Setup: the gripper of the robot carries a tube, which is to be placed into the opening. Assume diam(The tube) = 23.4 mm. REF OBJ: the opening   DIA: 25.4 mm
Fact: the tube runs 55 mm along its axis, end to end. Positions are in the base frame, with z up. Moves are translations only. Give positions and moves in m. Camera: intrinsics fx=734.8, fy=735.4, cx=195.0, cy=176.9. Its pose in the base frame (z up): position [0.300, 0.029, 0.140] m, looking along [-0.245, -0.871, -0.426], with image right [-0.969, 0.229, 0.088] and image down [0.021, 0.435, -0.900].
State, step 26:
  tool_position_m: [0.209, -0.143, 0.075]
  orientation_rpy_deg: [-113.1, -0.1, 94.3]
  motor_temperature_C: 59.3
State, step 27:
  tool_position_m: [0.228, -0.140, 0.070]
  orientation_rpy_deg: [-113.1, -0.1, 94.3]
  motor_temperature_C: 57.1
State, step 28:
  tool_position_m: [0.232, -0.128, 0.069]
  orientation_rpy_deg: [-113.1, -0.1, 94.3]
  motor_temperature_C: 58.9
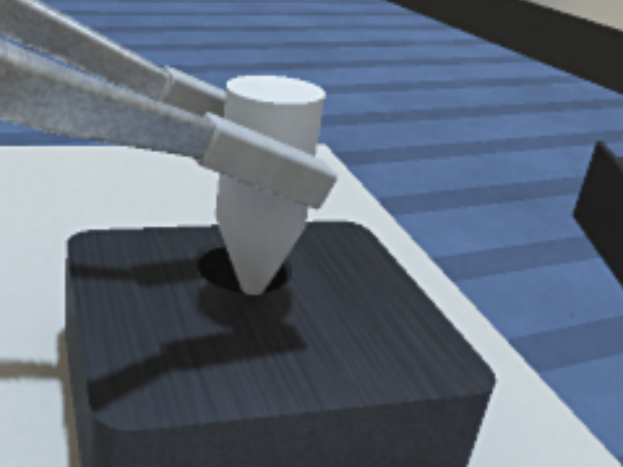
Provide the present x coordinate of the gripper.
0.232

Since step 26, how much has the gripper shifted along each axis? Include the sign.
[0.023, 0.015, -0.006]

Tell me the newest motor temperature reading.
58.9 C
